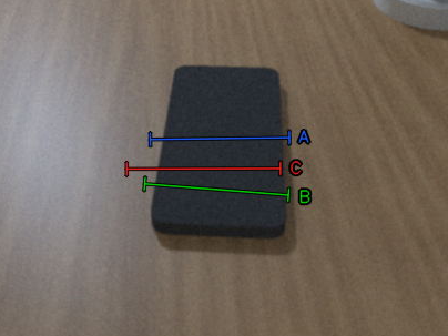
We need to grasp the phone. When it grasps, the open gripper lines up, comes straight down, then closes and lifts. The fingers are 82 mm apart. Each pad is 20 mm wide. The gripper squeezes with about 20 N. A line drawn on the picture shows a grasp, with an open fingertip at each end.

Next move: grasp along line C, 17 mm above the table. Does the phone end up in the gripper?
No
